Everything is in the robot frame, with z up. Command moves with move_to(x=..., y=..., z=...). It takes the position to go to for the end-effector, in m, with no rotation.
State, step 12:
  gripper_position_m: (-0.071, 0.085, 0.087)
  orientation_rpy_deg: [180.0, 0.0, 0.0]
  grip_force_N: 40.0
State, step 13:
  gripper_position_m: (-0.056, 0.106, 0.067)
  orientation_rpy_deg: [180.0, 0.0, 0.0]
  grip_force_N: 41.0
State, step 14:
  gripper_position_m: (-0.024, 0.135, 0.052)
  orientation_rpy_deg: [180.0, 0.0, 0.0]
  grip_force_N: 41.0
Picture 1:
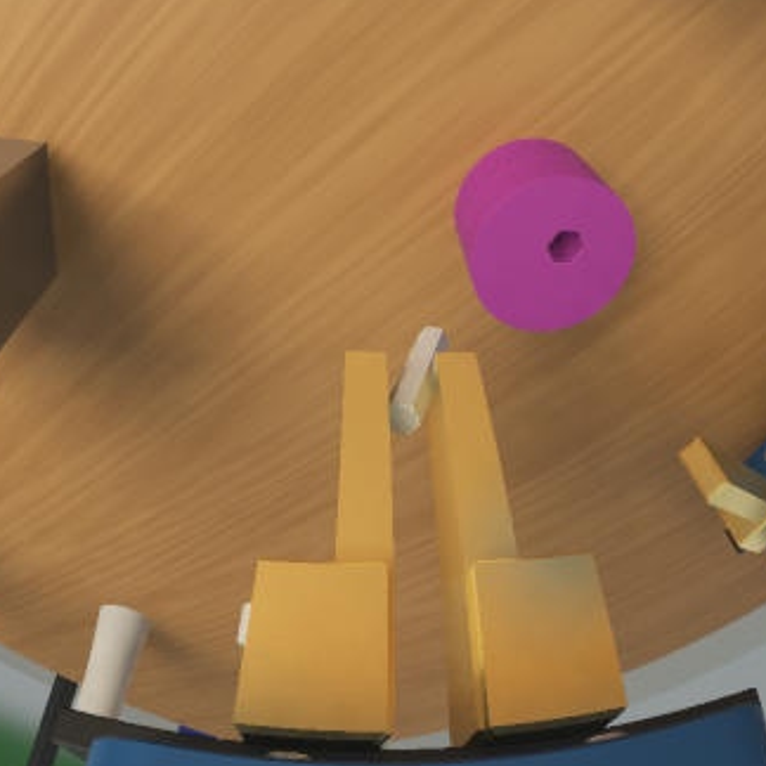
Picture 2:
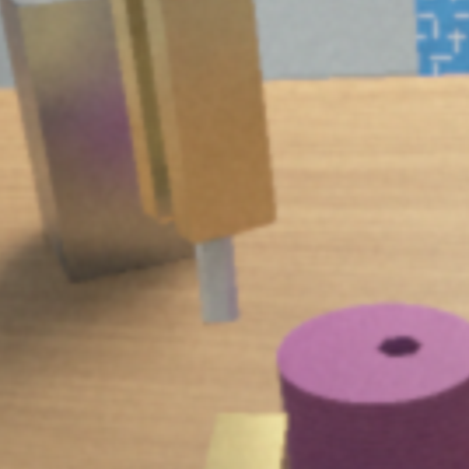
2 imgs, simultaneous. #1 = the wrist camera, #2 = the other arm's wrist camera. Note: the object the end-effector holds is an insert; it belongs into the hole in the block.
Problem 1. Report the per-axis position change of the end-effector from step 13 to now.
(0.032, 0.029, -0.015)
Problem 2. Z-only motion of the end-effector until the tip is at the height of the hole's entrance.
move_to(x=-0.024, y=0.135, z=0.050)
